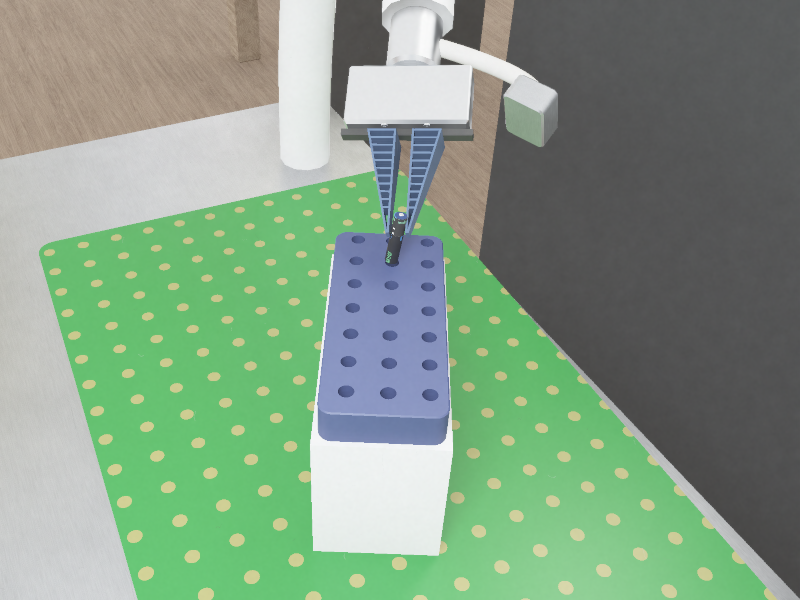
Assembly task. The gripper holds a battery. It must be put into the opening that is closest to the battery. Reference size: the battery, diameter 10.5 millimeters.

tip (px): (391,260)
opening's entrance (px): (392,262)
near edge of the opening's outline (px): (391,266)
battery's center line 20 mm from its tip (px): (395,240)
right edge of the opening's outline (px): (399,262)
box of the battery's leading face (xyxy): [384, 256, 397, 264]
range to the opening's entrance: 68.8 cm
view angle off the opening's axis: 51.7°
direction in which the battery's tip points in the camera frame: [-0.18, 0.74, 0.65]
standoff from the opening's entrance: 3.1 mm
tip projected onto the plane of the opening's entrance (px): (391,263)
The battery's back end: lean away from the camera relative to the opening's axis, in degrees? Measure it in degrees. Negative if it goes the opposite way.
-0.4
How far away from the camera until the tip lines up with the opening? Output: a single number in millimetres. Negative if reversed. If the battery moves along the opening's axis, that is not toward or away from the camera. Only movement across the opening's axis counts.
1.2
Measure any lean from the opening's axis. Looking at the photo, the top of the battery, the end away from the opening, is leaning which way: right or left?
right
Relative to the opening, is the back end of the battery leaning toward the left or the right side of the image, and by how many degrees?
Toward the right side, 7.4 degrees
